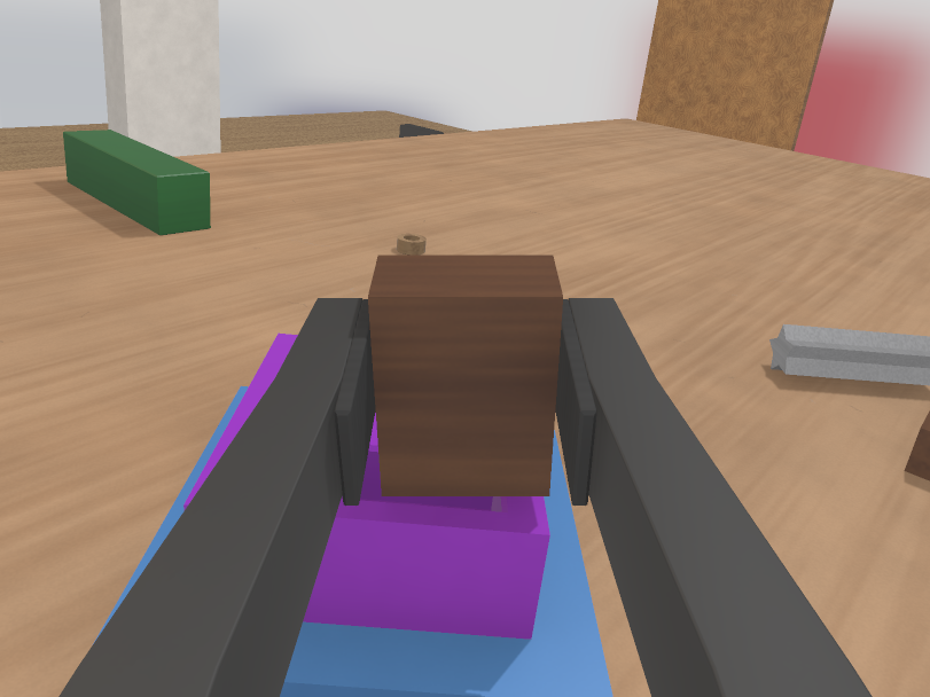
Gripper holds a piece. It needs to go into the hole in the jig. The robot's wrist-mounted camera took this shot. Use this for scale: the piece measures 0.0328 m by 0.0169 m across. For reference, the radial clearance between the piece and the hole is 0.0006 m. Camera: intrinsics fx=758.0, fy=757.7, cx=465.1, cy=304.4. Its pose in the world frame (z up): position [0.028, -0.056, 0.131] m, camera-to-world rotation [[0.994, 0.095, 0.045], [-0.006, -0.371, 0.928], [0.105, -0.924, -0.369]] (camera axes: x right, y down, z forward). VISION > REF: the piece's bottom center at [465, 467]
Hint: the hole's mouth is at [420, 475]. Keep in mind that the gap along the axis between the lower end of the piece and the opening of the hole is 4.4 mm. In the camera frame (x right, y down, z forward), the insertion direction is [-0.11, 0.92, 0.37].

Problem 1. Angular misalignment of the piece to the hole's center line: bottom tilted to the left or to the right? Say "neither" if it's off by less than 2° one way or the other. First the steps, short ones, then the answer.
Bottom at [465, 467]
30 mm back along its center line: [465, 342]
If it were straight, that would be at [482, 334]
The difference has a component of 16.0 px to the left
At about 5.3 px/mm, that's 16.0 / 5.3 = 3.0 mm
Its back end leans asin(3.0 / 30) = 6° that way, so its bottom points to the right
=> Right
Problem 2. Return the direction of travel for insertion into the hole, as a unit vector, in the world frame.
[0.00, 0.00, -1.00]
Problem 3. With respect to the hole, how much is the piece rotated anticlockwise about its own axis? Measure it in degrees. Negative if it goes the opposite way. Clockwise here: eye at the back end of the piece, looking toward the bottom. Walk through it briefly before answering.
Across its bottom, its midline runs from [385, 467] to [545, 467]
Matched to the hole, that would run from [385, 467] to [545, 467]
So it's rolled about 0°
=> 0
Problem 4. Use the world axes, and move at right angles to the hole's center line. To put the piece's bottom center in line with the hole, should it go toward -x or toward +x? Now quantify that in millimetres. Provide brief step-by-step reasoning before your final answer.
Move to the right ≈ -9.2 mm, along [1.00, -0.04, 0.00]
Move further from the camera ≈ 1.8 mm, along [0.04, 1.00, 0.00]
x: -9.2 × 1.0 + 1.8 × 0.04 = -9.1 mm
=> -x, 9.1 mm
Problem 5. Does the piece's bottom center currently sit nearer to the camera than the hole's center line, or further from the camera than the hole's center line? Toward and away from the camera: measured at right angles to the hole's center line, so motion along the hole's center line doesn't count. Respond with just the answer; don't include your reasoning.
Nearer
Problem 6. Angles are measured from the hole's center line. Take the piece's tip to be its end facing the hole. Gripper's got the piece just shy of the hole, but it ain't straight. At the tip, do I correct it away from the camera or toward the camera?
Toward
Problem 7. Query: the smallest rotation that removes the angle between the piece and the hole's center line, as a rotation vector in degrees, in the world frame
[-6, 6, 0]
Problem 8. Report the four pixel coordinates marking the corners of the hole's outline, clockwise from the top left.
[344, 445], [498, 458], [502, 509], [332, 494]
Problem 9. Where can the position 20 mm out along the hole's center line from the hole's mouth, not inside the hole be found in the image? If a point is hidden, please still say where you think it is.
[428, 391]
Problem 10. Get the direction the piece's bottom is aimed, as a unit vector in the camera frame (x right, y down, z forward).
[0.00, 0.88, 0.47]
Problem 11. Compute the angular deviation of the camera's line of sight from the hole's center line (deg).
55°
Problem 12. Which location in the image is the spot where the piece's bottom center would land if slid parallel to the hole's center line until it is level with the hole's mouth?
[463, 485]
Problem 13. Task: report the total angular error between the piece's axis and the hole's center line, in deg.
9°
